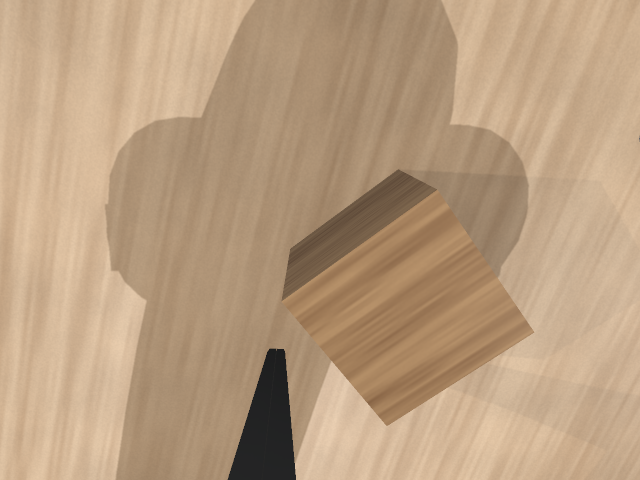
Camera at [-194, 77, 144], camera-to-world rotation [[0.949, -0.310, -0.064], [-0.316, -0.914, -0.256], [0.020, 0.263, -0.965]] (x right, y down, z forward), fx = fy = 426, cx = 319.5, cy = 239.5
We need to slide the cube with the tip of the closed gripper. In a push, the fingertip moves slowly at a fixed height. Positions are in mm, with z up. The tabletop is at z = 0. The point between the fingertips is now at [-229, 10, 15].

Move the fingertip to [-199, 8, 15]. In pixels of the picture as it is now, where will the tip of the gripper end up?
[361, 329]

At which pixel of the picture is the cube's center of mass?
[393, 284]

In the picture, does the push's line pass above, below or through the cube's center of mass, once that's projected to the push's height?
Below it

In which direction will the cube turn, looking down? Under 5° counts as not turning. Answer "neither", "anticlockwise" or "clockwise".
anticlockwise

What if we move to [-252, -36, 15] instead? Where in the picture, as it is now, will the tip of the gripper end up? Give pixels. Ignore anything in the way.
[260, 473]

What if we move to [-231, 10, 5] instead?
[273, 340]
